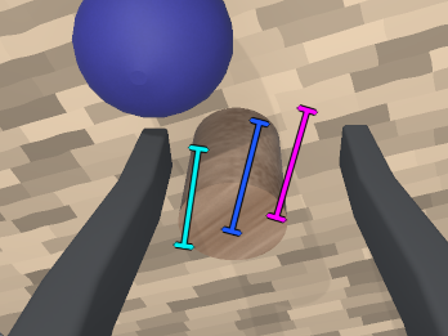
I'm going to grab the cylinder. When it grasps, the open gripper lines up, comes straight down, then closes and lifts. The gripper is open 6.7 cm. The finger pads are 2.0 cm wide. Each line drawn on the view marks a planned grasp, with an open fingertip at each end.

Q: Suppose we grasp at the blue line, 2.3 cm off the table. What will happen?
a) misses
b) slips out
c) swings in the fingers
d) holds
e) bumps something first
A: d
